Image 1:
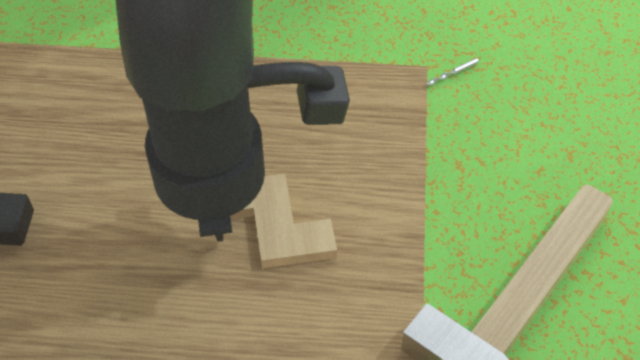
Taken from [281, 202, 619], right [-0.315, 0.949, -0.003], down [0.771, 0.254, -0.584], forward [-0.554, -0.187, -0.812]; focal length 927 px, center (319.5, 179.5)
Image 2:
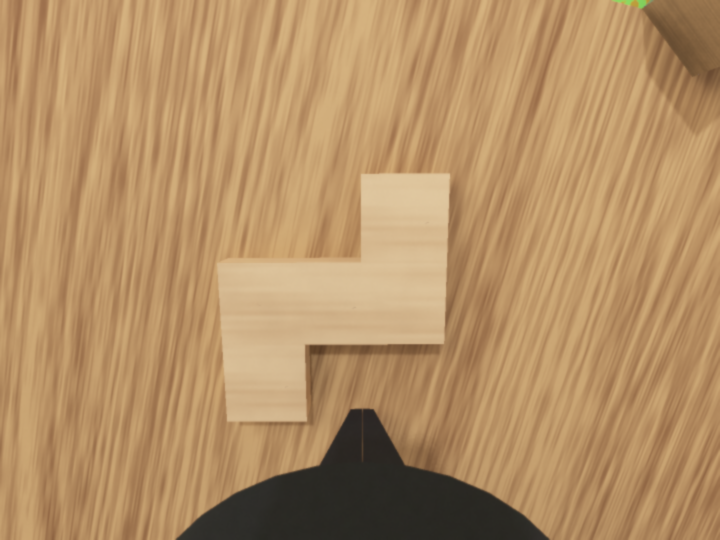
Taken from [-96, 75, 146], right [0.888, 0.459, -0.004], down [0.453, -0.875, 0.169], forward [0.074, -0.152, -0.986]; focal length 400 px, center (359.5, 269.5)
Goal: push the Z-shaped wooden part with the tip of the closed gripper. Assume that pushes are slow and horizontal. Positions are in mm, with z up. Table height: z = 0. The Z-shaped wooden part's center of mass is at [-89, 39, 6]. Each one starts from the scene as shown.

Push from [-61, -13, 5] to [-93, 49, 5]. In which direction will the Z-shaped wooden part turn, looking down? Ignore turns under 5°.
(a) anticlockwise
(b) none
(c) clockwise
b

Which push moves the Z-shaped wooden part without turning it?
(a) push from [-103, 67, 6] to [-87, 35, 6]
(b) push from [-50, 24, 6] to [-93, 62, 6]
(a)

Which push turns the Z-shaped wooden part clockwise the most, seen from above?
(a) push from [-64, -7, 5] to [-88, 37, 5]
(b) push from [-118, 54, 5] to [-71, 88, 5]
(b)

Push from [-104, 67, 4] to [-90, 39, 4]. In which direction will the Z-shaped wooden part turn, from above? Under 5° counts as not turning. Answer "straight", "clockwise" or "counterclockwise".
straight

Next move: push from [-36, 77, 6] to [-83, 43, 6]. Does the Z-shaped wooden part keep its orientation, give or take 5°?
Yes.

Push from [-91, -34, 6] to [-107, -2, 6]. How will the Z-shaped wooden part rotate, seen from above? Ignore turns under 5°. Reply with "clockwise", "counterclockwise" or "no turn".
clockwise
